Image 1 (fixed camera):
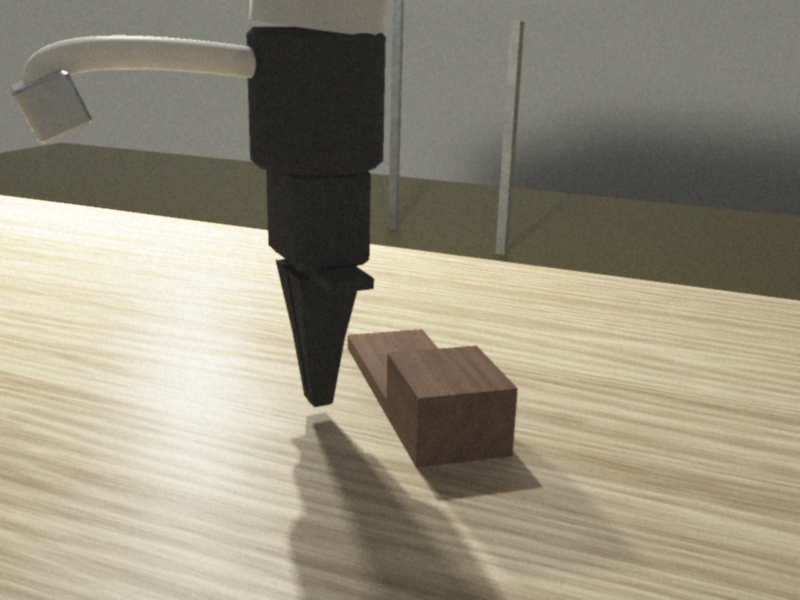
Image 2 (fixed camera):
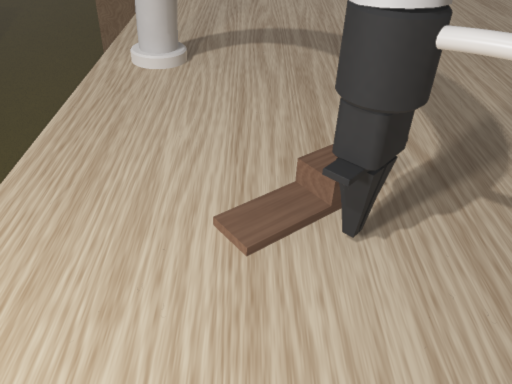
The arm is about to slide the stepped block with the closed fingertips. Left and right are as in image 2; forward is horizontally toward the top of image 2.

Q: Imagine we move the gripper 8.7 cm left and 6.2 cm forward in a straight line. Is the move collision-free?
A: No.
